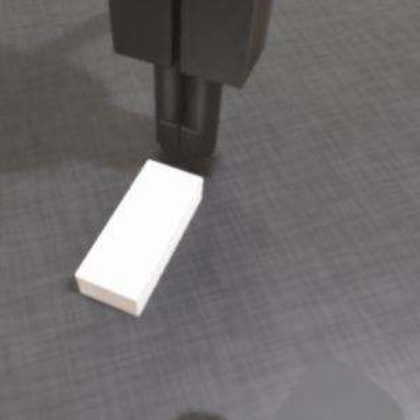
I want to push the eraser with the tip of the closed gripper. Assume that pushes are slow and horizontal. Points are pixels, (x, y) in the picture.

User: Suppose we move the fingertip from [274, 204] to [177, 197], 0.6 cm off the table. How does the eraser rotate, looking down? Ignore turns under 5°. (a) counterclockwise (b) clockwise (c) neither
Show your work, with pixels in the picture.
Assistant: In the picture, it goes mostly left.
The center of mass is at [143, 233].
The push's line passes above the center of mass.
Pushing left, above the center of mass, turns it counterclockwise.
Answer: a
